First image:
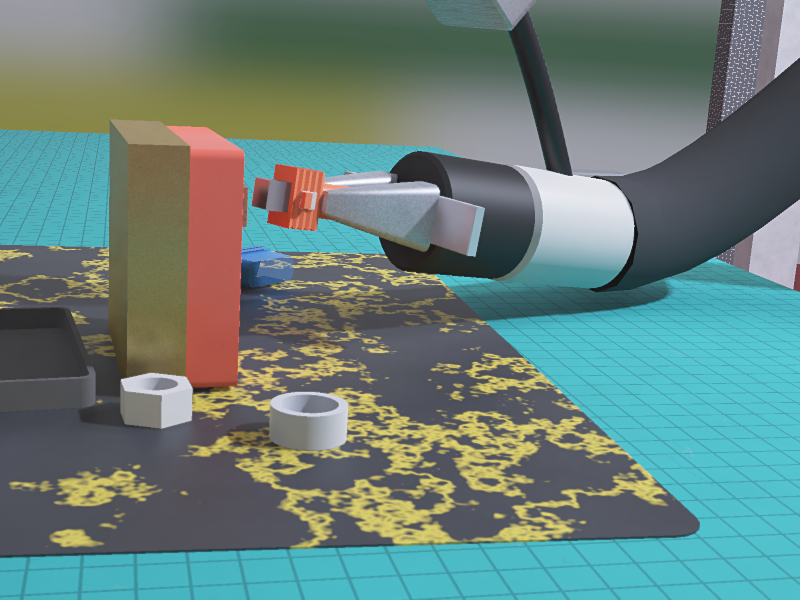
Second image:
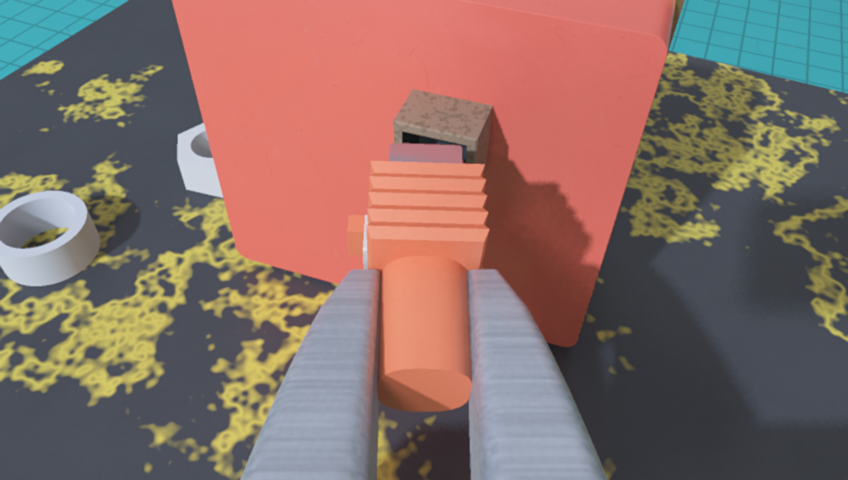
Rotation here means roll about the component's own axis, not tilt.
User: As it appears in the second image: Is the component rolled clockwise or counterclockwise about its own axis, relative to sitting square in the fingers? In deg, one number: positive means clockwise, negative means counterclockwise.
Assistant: 3
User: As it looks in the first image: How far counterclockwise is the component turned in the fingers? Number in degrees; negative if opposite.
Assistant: 3
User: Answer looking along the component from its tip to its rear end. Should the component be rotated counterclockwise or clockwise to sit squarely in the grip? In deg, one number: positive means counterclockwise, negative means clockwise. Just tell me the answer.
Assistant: -3
